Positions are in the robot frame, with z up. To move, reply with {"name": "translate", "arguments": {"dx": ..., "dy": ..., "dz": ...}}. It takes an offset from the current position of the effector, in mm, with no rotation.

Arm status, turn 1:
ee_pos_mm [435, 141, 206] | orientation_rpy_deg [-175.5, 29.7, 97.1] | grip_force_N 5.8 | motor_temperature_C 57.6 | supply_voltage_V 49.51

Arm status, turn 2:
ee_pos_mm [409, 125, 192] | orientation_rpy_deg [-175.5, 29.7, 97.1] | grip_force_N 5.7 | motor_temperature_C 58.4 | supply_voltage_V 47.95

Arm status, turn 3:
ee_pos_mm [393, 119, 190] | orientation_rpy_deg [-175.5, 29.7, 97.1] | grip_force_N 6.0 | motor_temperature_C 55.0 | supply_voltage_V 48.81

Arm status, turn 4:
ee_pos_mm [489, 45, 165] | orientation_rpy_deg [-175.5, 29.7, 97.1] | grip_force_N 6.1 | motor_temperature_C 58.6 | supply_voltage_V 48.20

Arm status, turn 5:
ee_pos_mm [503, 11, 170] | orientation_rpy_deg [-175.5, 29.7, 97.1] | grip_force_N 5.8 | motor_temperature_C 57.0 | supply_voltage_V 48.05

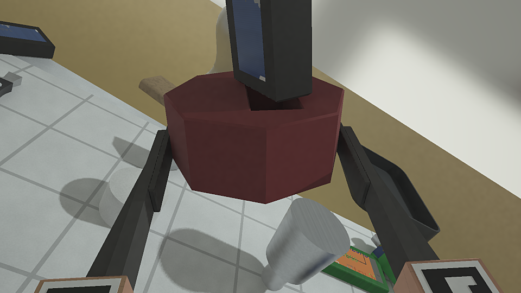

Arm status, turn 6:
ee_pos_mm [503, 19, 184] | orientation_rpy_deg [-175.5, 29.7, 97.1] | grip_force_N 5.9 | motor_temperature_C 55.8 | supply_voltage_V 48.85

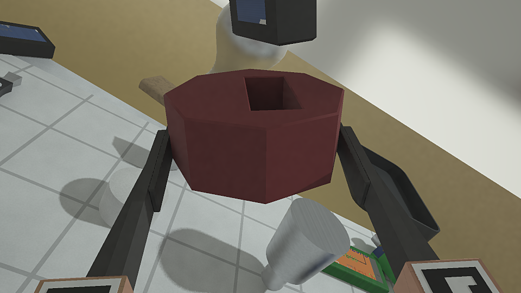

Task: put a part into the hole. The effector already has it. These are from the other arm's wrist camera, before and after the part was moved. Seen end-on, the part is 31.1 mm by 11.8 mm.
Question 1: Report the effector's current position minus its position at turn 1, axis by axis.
[68, -122, -22]
